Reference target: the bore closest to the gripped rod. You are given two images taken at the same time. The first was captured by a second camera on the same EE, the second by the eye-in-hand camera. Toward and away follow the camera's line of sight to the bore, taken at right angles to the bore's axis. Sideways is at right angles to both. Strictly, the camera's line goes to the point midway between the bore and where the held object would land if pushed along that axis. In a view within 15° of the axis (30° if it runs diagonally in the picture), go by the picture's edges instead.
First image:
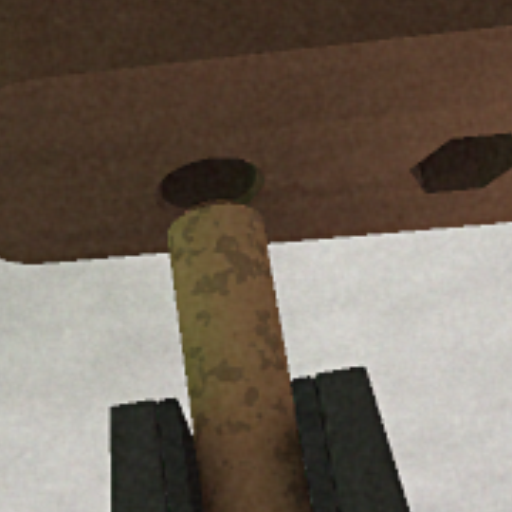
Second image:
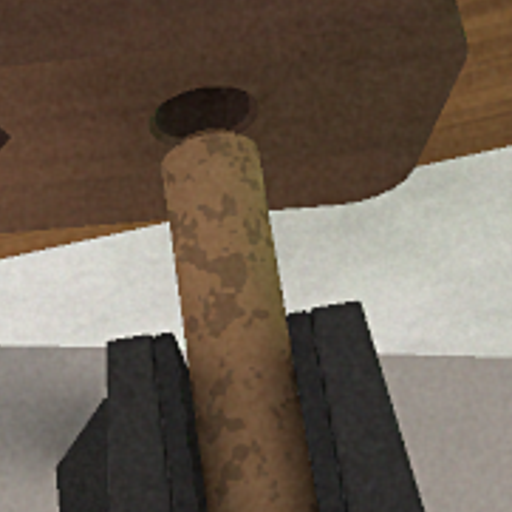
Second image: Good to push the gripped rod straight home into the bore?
Yes. It's lined up and straight, so push it straight in.
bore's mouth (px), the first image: (208, 188)
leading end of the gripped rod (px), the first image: (212, 216)
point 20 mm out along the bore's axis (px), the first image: (231, 338)
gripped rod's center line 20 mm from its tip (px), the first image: (236, 369)
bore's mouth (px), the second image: (203, 118)
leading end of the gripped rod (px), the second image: (207, 146)
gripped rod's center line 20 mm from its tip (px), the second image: (230, 299)
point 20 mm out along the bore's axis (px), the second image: (225, 268)
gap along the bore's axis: 3.9 mm
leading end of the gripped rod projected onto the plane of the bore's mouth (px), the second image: (203, 118)
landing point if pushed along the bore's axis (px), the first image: (208, 188)
